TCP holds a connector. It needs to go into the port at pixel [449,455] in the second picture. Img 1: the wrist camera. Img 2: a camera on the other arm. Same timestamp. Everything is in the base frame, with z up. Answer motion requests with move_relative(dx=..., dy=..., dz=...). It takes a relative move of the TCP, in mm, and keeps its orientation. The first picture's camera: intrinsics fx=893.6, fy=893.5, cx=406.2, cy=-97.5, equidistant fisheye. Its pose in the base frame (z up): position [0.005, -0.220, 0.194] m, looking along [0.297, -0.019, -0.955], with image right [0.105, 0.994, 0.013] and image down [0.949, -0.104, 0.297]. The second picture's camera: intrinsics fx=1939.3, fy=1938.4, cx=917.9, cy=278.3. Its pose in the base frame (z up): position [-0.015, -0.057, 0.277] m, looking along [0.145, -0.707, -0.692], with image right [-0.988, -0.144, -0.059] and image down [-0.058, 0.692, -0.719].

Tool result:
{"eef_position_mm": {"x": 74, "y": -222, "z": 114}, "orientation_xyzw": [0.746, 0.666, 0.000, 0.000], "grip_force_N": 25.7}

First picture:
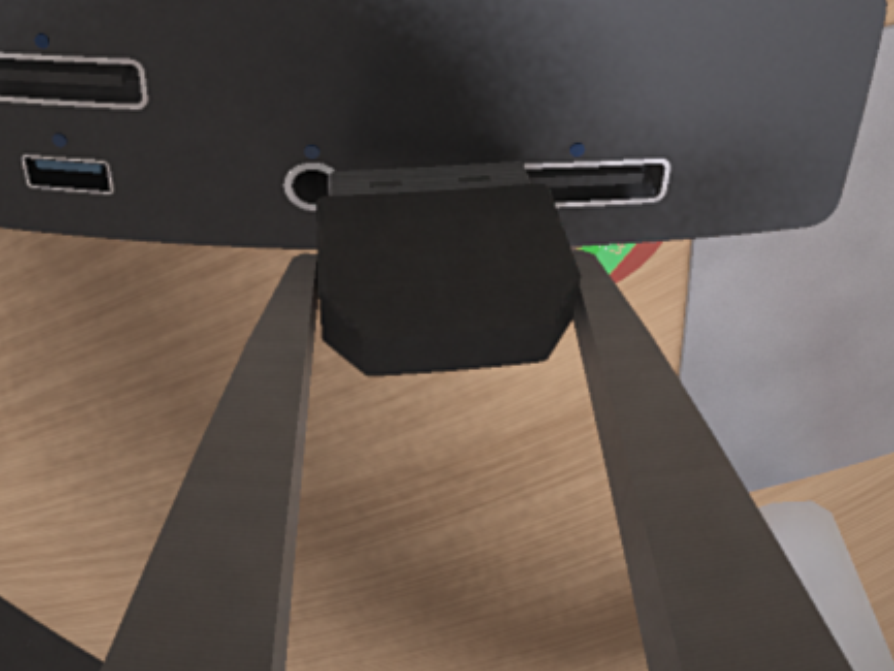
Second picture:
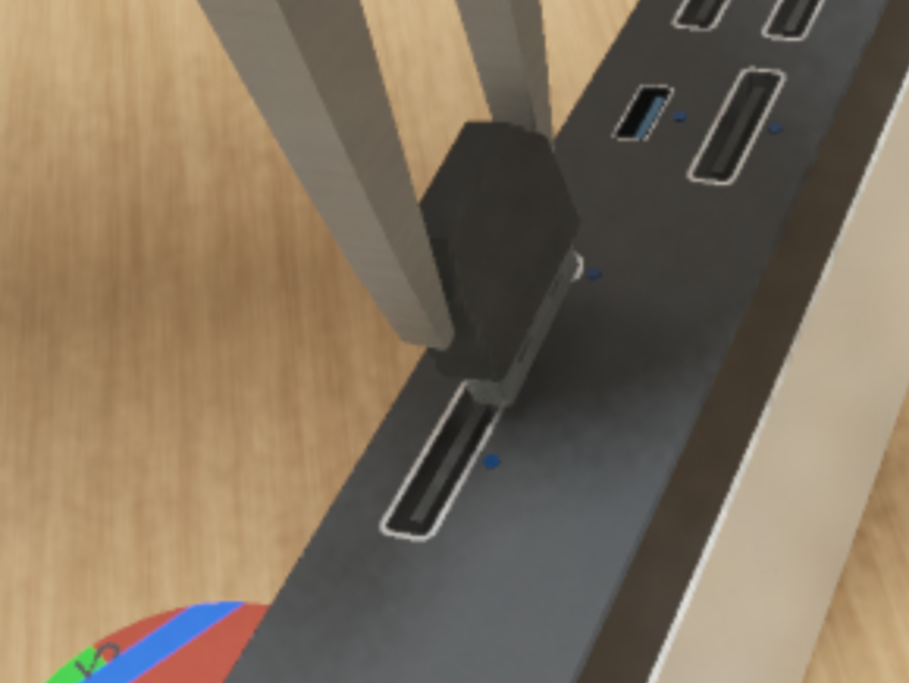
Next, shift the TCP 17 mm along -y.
move_relative(dx=0, dy=-17, dz=0)

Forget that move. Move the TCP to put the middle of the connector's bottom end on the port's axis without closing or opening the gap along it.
move_relative(dx=5, dy=19, dz=0)
